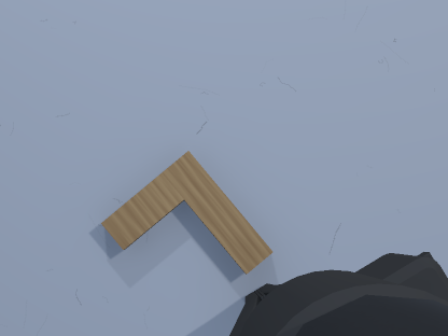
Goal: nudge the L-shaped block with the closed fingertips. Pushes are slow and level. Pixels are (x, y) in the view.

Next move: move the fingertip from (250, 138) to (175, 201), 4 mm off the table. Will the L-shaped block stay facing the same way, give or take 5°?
No.
